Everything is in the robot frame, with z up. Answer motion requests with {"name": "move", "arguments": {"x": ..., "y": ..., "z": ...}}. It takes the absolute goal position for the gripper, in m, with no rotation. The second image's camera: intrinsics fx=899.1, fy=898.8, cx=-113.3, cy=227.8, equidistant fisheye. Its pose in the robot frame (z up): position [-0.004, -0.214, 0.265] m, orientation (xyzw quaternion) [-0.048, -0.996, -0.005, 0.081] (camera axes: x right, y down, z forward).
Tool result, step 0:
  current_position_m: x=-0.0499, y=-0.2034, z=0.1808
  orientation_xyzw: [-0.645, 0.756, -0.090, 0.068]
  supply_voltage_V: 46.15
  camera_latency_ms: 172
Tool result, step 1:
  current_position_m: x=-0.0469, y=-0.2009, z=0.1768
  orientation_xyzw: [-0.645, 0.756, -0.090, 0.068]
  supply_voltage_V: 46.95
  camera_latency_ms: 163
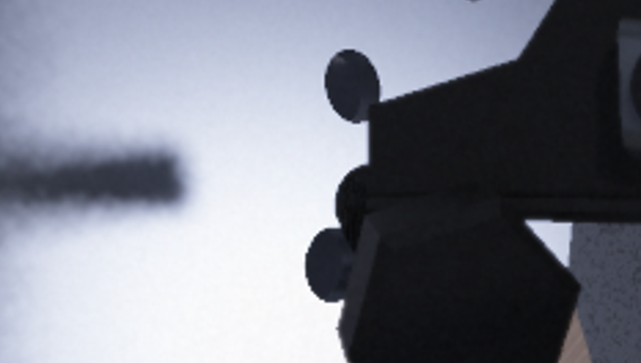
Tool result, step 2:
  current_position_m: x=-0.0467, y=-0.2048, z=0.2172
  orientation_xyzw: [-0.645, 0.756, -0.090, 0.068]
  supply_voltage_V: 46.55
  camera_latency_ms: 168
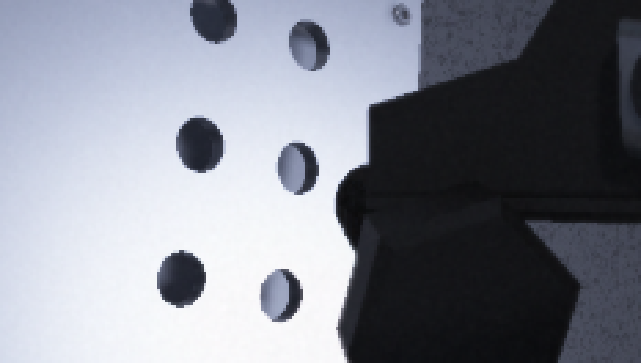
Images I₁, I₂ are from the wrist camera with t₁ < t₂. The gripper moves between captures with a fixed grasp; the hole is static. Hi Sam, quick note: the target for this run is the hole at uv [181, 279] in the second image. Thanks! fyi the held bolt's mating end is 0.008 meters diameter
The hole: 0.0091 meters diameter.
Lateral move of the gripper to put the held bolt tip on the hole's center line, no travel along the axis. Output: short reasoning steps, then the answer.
Now at x=-0.0467, y=-0.2048, z=0.2172
Move by x=-0.0085, y=0.0114, z=0.0000
x: -0.0467 - 0.0085 = -0.0552
y: -0.2048 + 0.0114 = -0.1934
z: 0.2172 + 0.0000 = 0.2172
Answer: {"name": "move", "arguments": {"x": -0.0552, "y": -0.1934, "z": 0.2172}}
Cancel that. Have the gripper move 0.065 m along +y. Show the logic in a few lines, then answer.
Now at x=-0.0467, y=-0.2048, z=0.2172
Move by x=0.0000, y=0.0650, z=0.0000
x: -0.0467 + 0.0000 = -0.0467
y: -0.2048 + 0.0650 = -0.1398
z: 0.2172 + 0.0000 = 0.2172
Answer: {"name": "move", "arguments": {"x": -0.0467, "y": -0.1398, "z": 0.2172}}
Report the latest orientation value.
[-0.645, 0.756, -0.090, 0.068]
